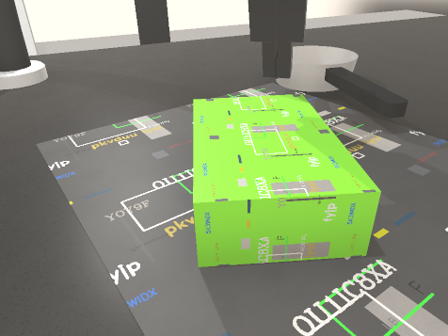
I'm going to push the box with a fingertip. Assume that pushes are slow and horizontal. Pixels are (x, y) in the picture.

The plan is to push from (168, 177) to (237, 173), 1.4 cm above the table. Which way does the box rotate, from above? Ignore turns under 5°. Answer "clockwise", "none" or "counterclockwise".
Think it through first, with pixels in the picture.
In the picture, it goes mostly right.
The center of mass is at (261, 161). Projected to the push's height, it's at (261, 171).
The push's line passes through the center of mass.
Pushing right, through the center of mass, slides it with almost no turn.
Answer: none
